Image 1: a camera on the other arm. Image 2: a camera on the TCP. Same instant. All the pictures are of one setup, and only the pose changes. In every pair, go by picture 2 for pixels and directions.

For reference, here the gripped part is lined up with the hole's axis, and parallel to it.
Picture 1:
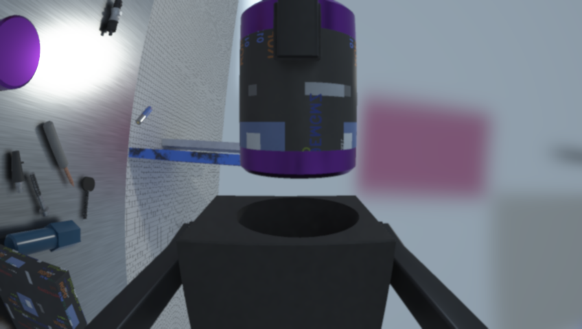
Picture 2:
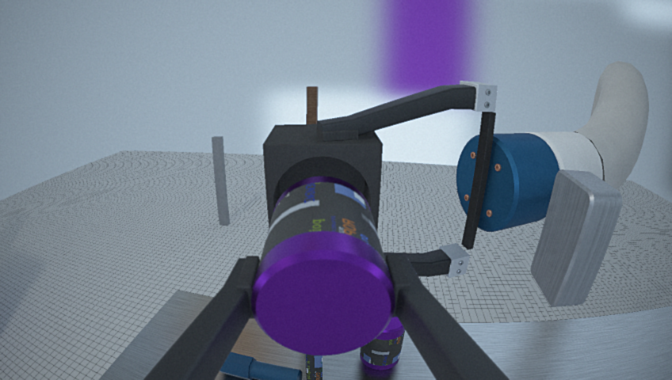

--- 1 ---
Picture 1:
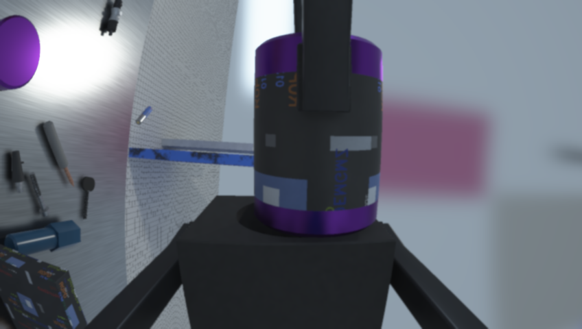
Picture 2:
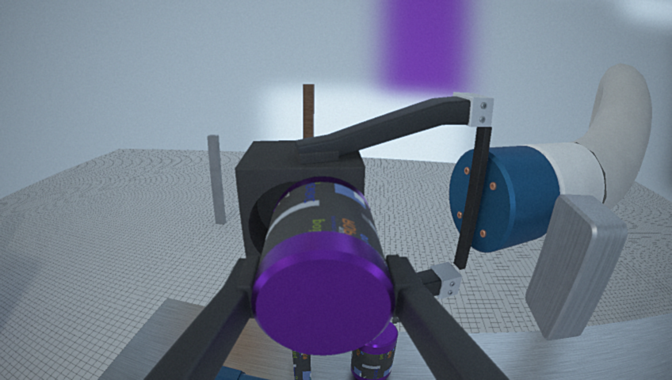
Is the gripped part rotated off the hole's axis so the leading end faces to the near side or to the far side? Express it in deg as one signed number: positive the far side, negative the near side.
1
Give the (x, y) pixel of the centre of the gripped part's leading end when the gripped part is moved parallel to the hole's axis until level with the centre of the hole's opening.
[322, 218]
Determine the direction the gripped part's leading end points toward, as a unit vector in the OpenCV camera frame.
[-0.03, -0.37, 0.93]

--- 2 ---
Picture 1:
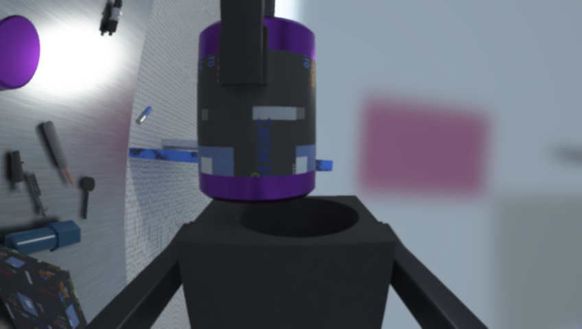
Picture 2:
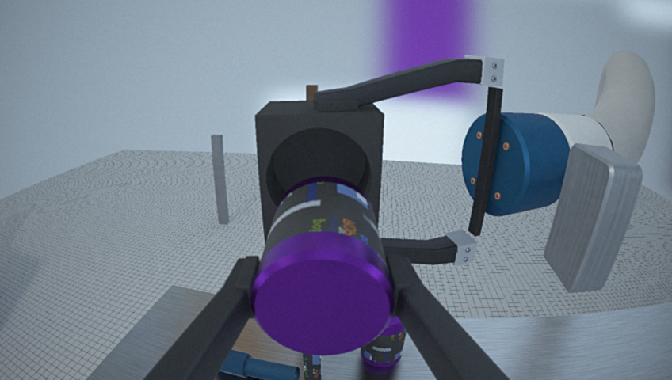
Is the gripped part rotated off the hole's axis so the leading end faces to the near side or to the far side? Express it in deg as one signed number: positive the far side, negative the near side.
0
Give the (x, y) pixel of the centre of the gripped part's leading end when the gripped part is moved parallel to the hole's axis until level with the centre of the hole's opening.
[324, 210]
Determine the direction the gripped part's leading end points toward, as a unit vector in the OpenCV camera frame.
[0.00, -0.37, 0.93]

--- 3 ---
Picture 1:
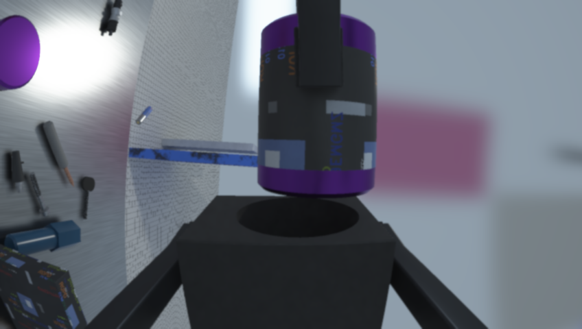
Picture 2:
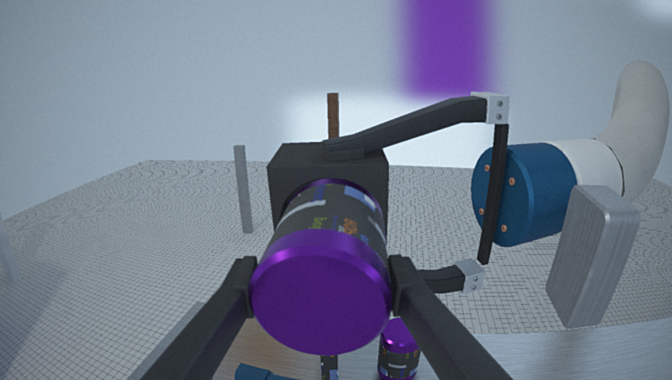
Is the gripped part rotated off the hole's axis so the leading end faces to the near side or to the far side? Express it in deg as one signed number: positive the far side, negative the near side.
1
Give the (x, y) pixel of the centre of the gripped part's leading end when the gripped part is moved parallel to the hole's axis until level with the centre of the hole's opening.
[335, 212]
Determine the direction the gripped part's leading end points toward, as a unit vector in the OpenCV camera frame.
[0.09, -0.34, 0.94]

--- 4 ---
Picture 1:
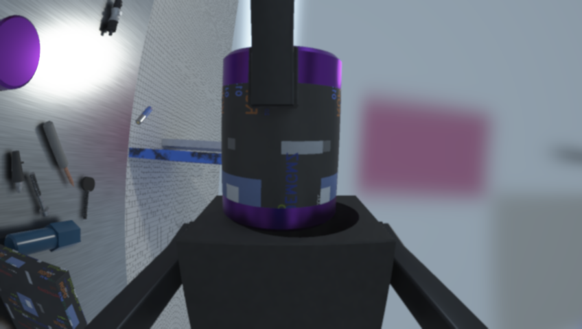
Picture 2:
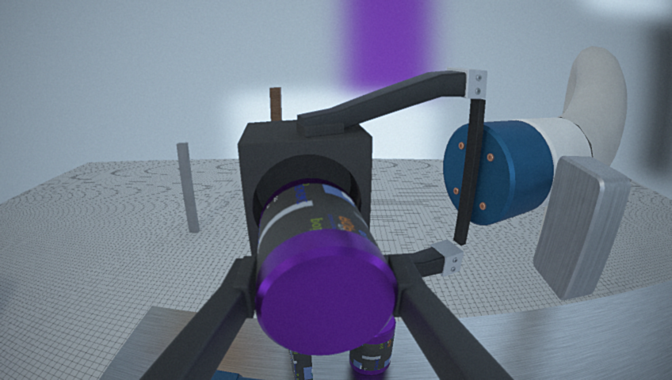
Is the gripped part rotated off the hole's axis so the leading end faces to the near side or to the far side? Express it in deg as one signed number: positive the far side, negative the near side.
1
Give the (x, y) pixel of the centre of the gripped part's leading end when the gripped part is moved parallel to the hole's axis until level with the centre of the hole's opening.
[309, 222]
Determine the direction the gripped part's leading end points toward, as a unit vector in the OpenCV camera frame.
[-0.15, -0.34, 0.93]

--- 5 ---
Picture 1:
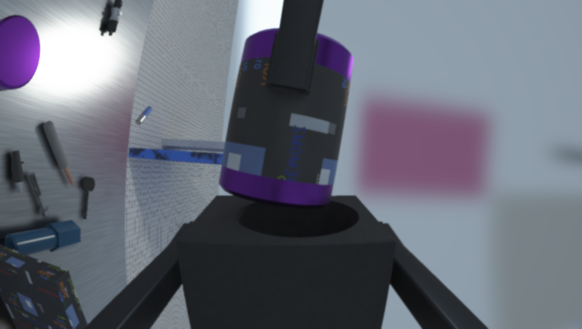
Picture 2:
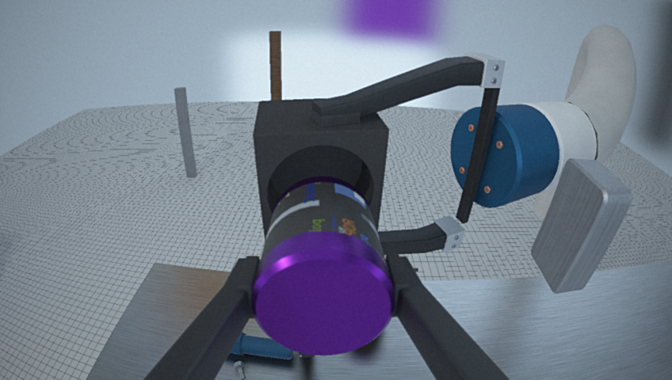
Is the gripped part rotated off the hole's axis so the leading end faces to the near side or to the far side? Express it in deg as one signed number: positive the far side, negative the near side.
11
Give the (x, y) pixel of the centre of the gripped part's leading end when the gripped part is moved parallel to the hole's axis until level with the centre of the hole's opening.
[320, 211]
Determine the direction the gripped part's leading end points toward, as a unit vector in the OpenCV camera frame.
[-0.03, -0.37, 0.93]
